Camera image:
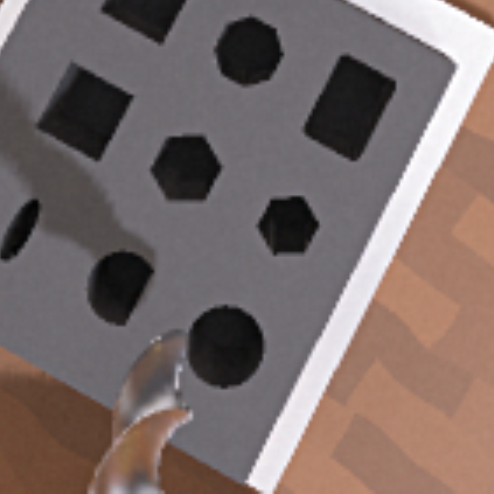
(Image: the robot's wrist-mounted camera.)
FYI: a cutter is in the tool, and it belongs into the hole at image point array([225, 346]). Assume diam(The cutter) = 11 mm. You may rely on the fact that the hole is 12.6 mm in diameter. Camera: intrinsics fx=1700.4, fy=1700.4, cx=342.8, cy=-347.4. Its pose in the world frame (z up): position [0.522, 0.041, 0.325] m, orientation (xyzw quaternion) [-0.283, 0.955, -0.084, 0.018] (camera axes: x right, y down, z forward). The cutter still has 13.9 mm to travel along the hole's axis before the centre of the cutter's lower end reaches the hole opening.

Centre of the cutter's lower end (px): (165, 360)
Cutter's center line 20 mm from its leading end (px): (150, 419)
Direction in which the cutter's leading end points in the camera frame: [0.00, 0.00, 1.00]
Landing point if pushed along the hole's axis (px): (173, 339)
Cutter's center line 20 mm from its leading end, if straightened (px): (152, 394)
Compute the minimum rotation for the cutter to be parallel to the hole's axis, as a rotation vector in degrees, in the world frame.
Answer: [9, 5, 0]
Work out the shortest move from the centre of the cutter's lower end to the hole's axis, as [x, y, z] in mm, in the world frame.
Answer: [-7.6, -3.6, 0.0]
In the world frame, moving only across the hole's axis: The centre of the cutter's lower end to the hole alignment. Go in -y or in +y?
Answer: -y
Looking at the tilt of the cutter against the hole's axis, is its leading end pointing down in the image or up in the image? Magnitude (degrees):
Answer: 9.8° up
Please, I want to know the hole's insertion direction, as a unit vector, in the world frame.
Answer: [0.00, 0.00, -1.00]
